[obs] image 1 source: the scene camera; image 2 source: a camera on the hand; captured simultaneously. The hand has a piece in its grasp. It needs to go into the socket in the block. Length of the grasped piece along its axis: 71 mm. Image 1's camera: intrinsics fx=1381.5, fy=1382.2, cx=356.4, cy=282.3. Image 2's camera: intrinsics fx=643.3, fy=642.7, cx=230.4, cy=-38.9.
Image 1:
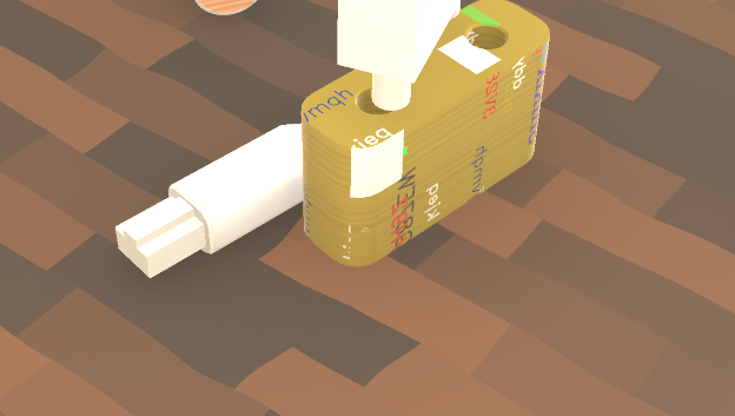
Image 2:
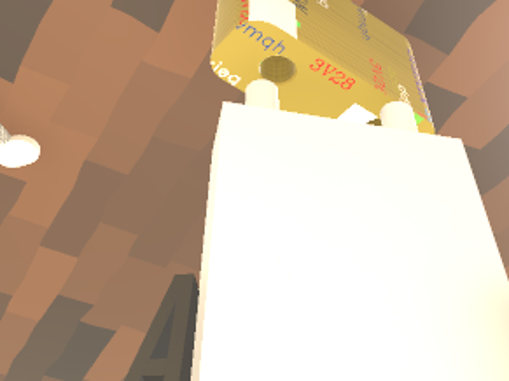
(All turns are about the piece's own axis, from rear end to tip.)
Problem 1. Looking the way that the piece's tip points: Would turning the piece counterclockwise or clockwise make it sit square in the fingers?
Counterclockwise
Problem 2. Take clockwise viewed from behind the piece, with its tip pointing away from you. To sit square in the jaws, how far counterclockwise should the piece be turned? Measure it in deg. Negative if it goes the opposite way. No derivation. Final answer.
18
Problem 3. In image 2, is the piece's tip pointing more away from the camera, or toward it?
Away
